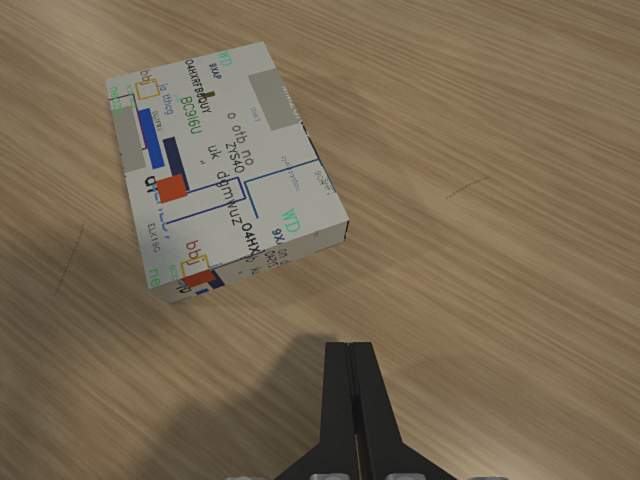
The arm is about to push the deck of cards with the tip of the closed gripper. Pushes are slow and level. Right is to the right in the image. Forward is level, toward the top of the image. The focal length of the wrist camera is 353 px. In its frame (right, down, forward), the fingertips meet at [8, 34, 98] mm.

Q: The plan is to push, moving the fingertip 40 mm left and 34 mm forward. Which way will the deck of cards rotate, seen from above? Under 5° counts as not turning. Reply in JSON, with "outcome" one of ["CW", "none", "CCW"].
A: {"outcome": "CW"}

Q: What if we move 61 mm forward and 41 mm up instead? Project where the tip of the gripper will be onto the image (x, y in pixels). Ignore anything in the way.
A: [355, 80]

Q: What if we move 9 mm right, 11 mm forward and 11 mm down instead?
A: [372, 328]
